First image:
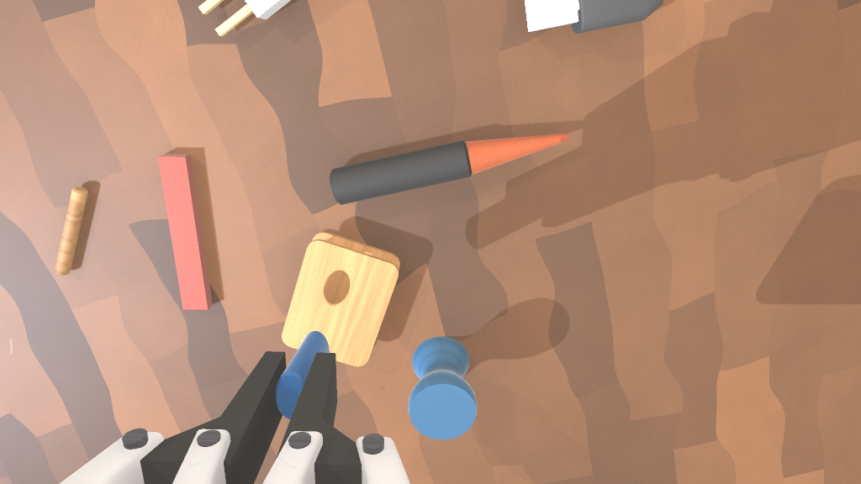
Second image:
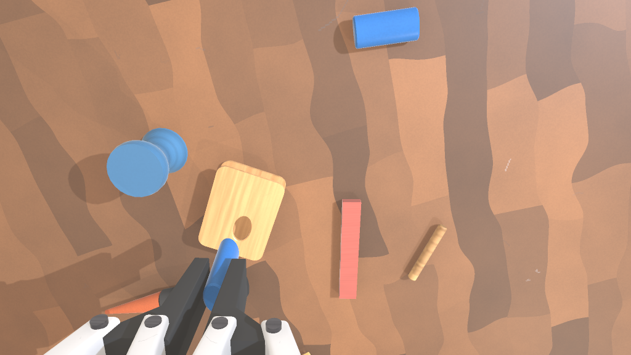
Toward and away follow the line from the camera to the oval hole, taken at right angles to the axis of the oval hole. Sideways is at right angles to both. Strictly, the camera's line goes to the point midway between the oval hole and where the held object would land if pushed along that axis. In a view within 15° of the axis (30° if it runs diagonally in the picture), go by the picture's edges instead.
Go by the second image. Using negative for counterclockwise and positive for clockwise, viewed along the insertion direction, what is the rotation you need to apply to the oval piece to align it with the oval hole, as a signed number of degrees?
+18°
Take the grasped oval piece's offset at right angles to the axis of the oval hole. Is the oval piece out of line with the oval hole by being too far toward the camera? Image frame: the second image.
Yes
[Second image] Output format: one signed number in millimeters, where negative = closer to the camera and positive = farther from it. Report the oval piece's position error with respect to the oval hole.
-6.5
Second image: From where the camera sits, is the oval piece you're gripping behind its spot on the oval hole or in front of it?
In front
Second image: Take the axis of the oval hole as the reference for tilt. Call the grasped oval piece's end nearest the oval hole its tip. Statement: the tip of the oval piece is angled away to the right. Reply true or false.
false
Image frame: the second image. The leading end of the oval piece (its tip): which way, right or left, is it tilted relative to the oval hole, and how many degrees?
Left, 4°
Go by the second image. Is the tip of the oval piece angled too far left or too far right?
Too far left
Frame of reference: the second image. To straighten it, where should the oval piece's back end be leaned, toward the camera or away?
It should be leaned toward the camera.
